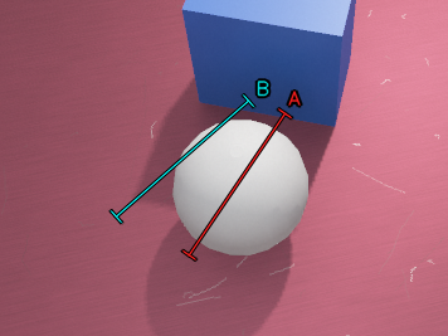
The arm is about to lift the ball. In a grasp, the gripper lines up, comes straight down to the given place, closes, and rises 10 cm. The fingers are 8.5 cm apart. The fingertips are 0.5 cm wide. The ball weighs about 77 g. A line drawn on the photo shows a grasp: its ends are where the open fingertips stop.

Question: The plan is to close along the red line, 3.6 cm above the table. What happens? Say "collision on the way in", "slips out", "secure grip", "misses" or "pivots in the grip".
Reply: secure grip
